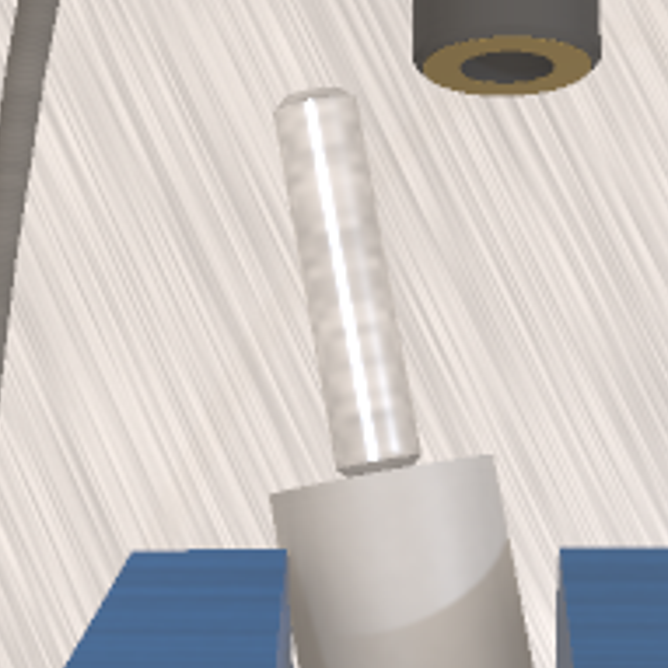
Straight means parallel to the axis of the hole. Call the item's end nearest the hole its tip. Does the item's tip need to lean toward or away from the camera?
It needs to lean away from the camera.
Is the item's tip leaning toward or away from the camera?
It's leaning toward the camera.
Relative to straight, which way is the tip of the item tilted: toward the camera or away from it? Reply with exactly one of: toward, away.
toward
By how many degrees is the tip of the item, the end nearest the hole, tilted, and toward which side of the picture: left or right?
9.8° to the left
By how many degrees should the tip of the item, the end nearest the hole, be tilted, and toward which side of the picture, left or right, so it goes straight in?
9.8° to the right
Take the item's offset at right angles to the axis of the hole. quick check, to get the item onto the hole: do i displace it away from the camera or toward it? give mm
toward the camera, 2.1 mm
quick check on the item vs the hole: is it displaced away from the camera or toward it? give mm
away from the camera, 2.1 mm
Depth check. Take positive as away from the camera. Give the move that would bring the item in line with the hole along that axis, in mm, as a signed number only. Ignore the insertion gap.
-2.1
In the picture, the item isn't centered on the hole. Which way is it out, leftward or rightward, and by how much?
Leftward, 9.0 mm
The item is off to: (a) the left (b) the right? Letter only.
a
